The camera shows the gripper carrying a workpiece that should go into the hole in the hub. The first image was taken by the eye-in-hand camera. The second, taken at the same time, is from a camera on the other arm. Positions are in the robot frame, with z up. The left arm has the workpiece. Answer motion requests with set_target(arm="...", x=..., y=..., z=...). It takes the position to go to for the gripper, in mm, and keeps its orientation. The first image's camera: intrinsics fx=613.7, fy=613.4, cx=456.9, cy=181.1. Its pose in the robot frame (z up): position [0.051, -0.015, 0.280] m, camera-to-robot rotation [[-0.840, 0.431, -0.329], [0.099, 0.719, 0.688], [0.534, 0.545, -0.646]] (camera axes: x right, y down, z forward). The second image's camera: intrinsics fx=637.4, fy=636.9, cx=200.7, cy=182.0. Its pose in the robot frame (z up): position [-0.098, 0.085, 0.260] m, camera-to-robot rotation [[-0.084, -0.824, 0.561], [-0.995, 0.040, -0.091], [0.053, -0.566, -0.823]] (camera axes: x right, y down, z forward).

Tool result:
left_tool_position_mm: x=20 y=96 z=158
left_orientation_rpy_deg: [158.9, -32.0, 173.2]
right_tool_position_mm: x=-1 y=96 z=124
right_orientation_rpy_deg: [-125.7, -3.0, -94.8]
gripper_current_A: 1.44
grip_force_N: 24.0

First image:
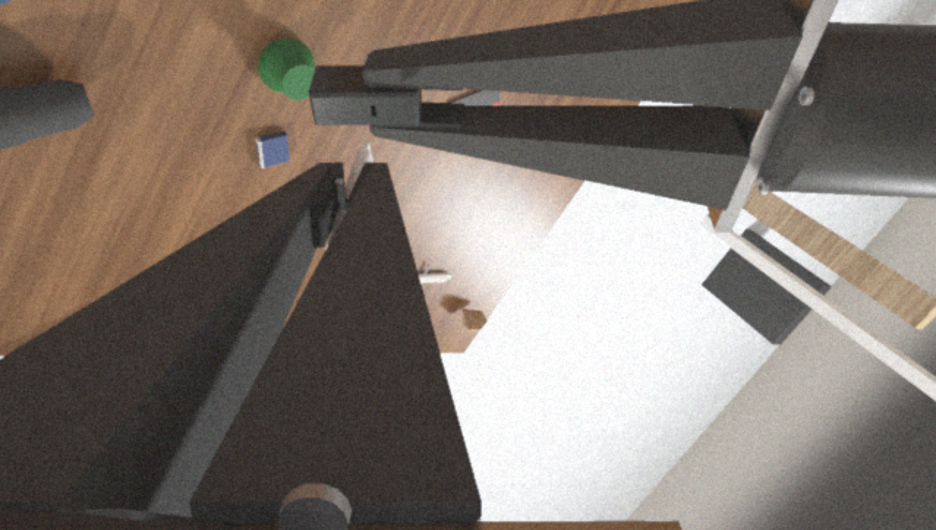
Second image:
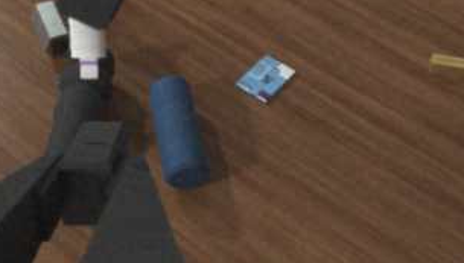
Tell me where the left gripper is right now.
x=20 y=96 z=158

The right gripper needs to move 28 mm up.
set_target(arm="right", x=-1, y=96, z=152)

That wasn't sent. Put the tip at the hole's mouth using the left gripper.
set_target(arm="left", x=11, y=96, z=144)
